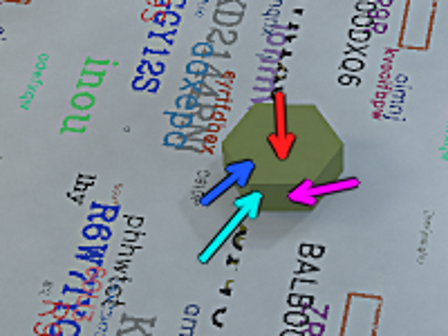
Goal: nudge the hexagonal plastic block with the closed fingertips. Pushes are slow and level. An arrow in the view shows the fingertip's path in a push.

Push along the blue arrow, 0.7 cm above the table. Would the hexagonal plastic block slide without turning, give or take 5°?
No
